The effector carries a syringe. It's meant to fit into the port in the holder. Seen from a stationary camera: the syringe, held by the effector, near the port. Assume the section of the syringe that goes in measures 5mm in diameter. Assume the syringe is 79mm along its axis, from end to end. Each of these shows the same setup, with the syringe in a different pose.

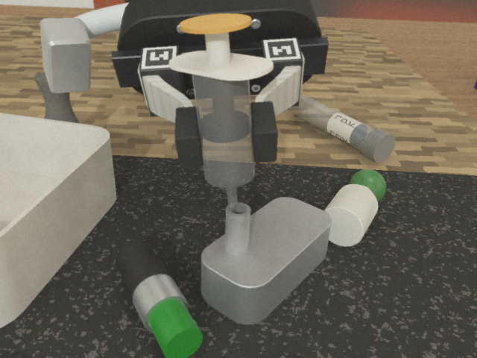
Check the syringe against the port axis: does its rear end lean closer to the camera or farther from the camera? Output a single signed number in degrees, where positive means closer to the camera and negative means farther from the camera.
0.3
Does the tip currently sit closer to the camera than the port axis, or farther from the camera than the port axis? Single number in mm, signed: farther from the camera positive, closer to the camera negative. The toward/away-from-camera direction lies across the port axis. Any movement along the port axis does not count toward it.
2
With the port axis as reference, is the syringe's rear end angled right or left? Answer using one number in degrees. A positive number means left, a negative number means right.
6.4
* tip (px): (232, 204)
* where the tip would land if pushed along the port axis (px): (232, 206)
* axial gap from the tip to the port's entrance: 1 mm

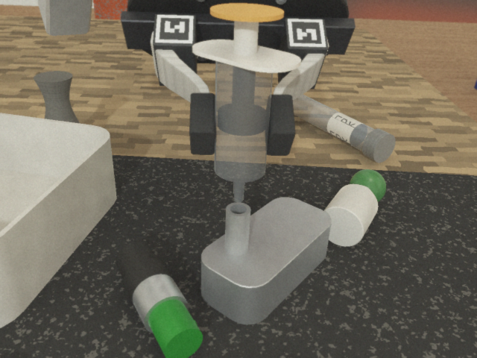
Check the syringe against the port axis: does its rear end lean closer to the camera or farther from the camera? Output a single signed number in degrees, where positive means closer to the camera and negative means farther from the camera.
0.0
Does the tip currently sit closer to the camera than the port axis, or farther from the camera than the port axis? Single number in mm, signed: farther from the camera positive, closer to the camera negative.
-1
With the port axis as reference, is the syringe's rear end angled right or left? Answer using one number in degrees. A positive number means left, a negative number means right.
0.1
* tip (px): (238, 200)
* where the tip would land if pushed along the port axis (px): (238, 210)
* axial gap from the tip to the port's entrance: 5 mm

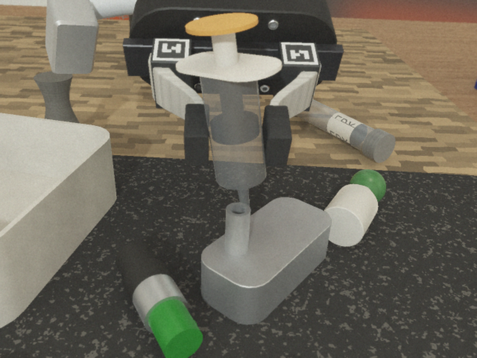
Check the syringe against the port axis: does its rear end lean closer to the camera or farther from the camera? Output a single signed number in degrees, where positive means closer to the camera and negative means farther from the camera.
1.1
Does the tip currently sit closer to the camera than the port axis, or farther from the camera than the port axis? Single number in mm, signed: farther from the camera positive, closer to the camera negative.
0
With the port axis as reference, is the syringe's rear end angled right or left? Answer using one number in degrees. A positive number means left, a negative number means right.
8.7
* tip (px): (244, 205)
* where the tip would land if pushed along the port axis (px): (244, 209)
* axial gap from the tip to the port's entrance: 2 mm

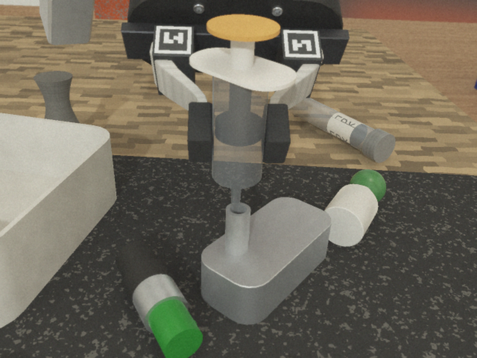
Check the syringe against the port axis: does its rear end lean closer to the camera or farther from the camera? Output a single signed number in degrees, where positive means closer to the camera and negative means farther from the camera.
5.1
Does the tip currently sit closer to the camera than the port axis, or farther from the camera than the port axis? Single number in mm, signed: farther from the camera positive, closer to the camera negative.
5
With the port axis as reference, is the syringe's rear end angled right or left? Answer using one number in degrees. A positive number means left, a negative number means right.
-0.1
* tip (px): (235, 201)
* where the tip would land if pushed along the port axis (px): (235, 203)
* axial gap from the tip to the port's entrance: 1 mm

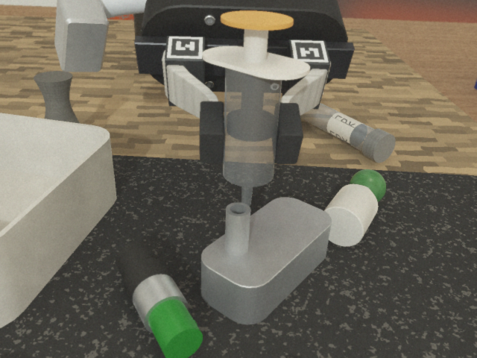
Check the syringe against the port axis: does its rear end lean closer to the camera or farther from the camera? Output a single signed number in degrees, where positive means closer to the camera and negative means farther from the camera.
0.0
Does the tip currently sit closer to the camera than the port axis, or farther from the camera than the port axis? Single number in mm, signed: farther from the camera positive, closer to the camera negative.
1
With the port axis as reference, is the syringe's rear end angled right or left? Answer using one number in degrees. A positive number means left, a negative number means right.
0.0
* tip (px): (246, 204)
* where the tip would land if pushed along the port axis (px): (246, 208)
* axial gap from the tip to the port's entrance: 3 mm

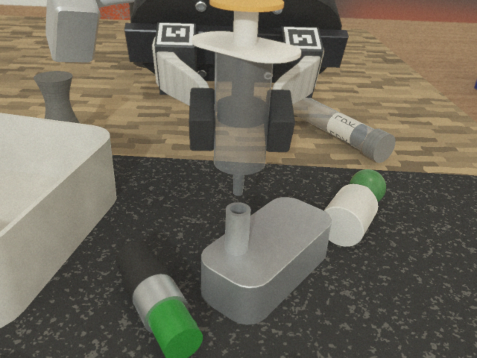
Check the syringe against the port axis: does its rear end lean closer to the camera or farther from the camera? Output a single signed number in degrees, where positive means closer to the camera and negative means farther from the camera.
0.0
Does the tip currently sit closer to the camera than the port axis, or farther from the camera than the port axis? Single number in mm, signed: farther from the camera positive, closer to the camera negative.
0
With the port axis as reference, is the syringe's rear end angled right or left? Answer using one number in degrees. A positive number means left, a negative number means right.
0.0
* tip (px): (238, 193)
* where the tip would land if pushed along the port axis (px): (237, 209)
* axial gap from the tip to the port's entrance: 8 mm
